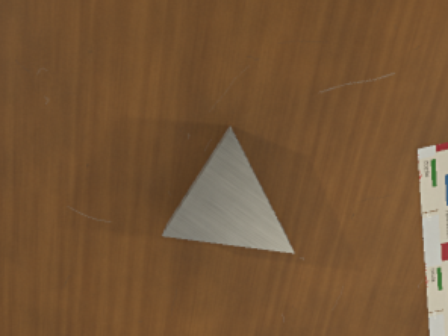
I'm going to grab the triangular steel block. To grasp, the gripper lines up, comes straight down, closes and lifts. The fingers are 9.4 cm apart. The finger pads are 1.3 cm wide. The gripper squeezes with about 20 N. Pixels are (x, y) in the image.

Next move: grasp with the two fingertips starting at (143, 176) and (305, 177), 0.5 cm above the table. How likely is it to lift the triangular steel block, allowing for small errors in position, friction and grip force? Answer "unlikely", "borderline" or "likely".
borderline
